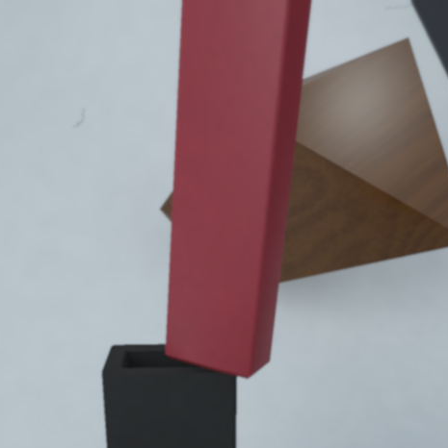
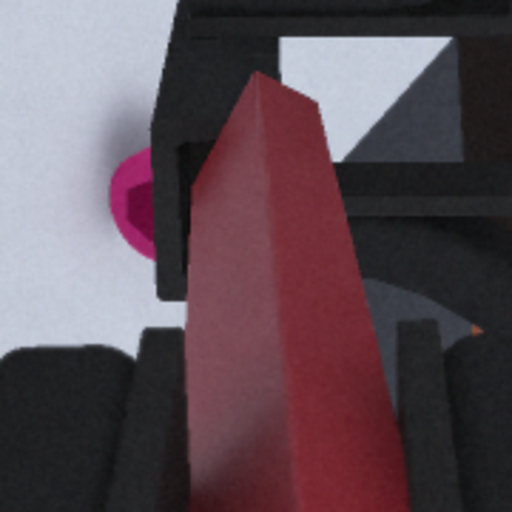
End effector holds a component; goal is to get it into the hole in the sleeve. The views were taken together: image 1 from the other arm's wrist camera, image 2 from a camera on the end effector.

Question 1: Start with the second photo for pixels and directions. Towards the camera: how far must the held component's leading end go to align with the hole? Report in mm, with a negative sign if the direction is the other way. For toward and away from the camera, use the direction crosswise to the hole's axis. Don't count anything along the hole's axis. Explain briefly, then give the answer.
The second photo: leading end at (255, 144), hole at (218, 209)
The first photo: leading end at (217, 361), hole at (170, 357)
Let g be the gap along the axis, d the offset away from the second photo's camera, and s the offset to the right in the second photo
s ≈ 2.8 mm
In the second photo it looks -5.5 mm out along the axis: 0.36 g + 0.93 d - 0.02 s = -5.5
In the first photo it looks -0.7 mm out along the axis: 0.94 g + 0.04 d - 0.34 s = -0.7
Solving: g = 0.5 mm, d = -6.1 mm
=> -6.1

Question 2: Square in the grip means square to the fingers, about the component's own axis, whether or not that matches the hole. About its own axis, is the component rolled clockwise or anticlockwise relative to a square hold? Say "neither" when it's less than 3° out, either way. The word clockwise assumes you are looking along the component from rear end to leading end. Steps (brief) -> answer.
Across its leading end, its midline runs from (227, 130) to (282, 158)
Square in the fingers, that would run from (224, 146) to (286, 143)
So it's rolled about 29° clockwise
=> clockwise

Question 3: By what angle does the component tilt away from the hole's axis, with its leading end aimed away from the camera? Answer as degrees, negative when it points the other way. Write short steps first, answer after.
Leading end at (255, 144)
50 mm back along its center line: (274, 374)
If it were straight, that would be at (246, 437)
The difference has a component of 62.9 px nearer to the camera
At about 16.74 px/mm, that's 62.9 / 16.74 = 3.8 mm
Its rear end leans asin(3.8 / 50) = 4° that way, so its leading end points further from the camera
=> 4

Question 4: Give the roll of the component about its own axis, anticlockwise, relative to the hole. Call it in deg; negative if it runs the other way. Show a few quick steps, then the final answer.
Across its leading end, its midline runs from (227, 130) to (282, 158)
Matched to the hole, that would run from (224, 146) to (286, 143)
So it's rolled about 30° clockwise
=> -30

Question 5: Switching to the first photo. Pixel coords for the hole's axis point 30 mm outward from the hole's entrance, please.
(163, 103)

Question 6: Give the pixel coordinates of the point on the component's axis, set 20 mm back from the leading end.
(230, 193)

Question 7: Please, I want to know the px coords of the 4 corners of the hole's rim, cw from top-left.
(126, 349), (215, 348), (218, 366), (121, 367)

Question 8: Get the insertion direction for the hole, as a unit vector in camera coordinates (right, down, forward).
[0.01, 0.95, 0.32]

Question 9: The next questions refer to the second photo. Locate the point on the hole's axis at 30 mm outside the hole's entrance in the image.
(204, 369)

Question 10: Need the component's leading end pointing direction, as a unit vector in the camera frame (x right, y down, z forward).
[-0.10, -0.08, 0.99]

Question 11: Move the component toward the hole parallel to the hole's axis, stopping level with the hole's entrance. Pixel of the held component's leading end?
(255, 142)

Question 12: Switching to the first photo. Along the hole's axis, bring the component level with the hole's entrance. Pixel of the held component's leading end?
(217, 366)

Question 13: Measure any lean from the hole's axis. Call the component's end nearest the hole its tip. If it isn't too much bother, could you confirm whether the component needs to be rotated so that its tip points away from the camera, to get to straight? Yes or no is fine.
No

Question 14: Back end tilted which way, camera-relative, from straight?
Toward the camera.
